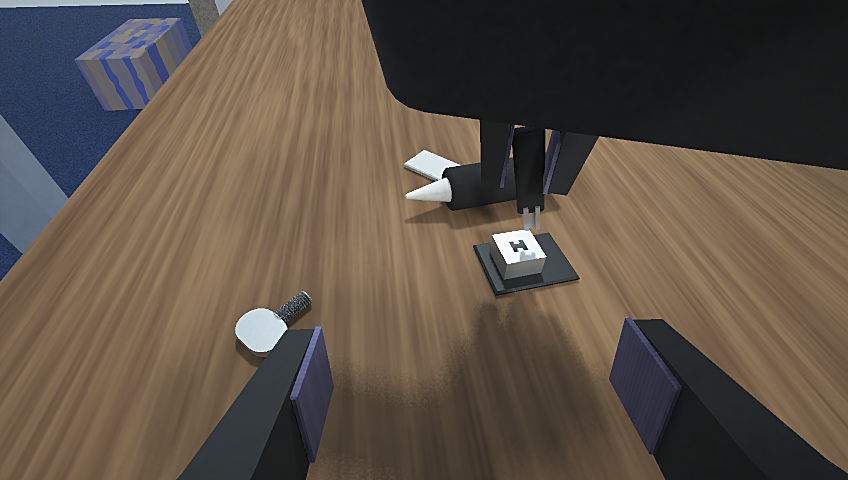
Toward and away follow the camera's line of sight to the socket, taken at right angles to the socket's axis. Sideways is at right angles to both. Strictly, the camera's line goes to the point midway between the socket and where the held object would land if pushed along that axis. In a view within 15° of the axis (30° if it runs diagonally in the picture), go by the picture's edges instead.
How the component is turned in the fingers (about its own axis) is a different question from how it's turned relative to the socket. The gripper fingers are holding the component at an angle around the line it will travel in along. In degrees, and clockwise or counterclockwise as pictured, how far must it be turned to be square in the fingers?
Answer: 12 degrees, clockwise

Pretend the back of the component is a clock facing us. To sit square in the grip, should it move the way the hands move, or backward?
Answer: It should move the way the hands move, 12°.

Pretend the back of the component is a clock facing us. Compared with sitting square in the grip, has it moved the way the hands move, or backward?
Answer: It has moved backward, 12°.

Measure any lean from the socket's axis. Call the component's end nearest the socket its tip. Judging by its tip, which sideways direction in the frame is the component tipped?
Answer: Right

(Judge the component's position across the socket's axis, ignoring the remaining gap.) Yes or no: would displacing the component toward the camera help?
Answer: Yes

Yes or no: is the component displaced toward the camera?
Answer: No

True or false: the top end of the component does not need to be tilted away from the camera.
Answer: False

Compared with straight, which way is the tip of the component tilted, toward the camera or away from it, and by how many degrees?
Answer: Away from the camera, 7°

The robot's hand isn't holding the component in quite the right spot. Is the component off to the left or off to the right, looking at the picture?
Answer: It's off to the right.

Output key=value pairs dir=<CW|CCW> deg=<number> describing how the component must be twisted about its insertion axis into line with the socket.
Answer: dir=CCW deg=16

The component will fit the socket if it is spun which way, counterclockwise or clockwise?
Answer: counterclockwise
